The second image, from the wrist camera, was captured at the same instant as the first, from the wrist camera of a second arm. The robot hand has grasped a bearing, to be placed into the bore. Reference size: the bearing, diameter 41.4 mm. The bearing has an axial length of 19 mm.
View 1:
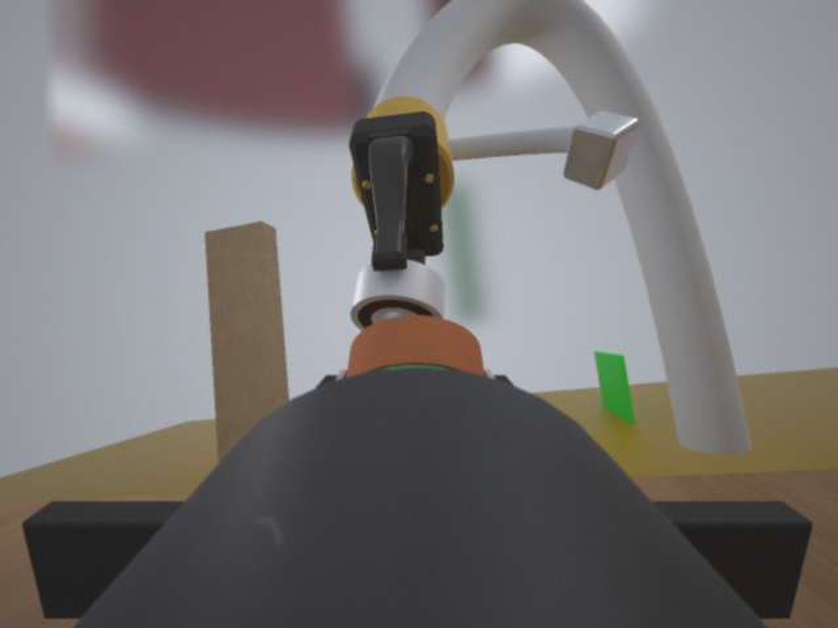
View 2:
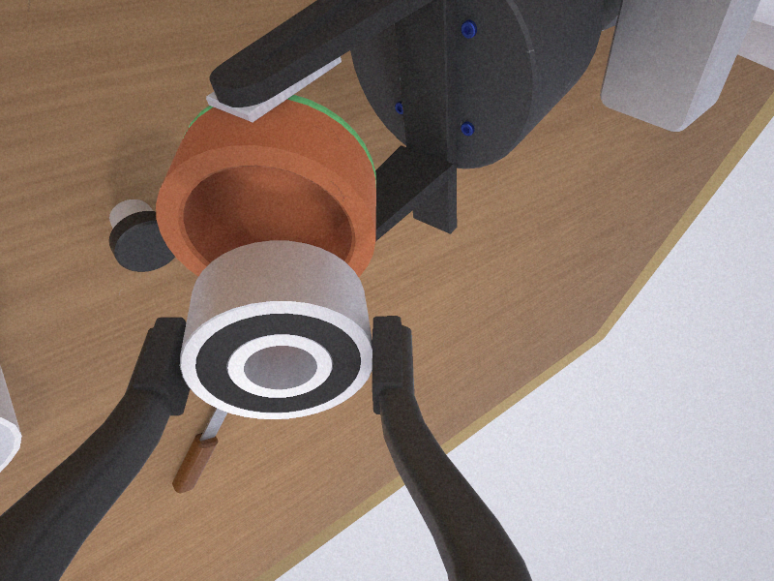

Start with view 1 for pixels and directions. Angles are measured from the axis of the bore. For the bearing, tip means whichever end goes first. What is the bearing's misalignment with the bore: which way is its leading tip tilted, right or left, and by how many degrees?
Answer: Left, 5 degrees
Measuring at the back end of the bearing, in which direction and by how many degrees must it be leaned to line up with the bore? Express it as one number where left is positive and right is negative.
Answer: +5°
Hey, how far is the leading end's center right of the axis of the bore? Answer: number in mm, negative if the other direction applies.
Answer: -8
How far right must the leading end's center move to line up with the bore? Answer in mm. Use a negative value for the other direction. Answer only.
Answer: 8
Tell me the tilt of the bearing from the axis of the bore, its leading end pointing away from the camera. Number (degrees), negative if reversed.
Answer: 9
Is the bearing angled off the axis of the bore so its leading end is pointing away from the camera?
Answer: yes
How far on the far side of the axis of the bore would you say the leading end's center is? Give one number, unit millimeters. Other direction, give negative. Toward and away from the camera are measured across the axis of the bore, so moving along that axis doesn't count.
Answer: -3
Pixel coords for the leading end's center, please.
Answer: [397, 321]
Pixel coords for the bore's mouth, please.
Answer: [415, 356]
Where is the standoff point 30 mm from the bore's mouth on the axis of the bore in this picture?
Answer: [415, 303]
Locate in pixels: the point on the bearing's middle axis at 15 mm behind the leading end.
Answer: [400, 293]
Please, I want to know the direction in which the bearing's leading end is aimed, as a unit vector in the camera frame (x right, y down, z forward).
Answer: [-0.08, 0.84, -0.53]
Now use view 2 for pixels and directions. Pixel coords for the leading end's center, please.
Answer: [281, 306]
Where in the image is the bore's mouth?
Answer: [269, 237]
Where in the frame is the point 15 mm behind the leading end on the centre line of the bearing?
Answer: [281, 355]
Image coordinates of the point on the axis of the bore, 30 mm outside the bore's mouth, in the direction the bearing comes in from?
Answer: [248, 335]
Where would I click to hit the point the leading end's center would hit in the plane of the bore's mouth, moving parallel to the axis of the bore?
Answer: [289, 258]
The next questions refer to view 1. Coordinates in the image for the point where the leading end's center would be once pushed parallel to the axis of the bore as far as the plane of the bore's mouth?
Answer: [395, 352]
